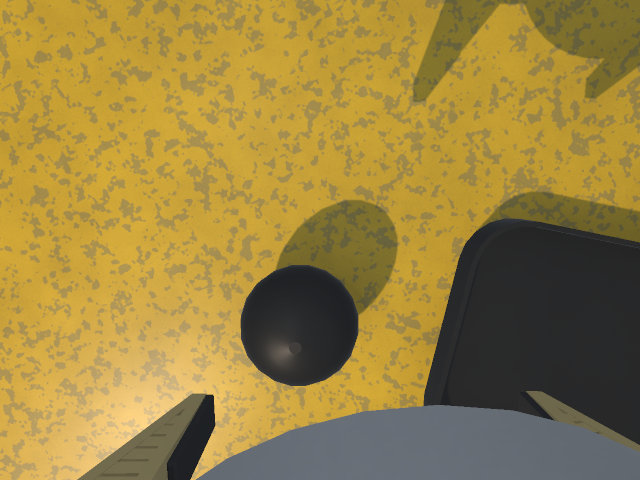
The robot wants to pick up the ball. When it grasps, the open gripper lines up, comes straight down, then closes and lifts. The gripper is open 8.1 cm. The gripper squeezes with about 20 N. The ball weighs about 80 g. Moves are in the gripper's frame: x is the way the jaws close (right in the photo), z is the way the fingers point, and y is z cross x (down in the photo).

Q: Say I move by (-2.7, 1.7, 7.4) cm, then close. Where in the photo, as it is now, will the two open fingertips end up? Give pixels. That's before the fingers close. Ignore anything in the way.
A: (205, 351) and (378, 350)

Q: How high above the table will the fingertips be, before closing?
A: 6.0 cm

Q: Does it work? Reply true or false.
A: false

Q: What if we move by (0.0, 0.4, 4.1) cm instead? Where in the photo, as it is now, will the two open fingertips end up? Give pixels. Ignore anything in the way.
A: (246, 356) and (461, 354)

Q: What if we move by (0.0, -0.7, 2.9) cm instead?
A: (238, 341) and (475, 339)
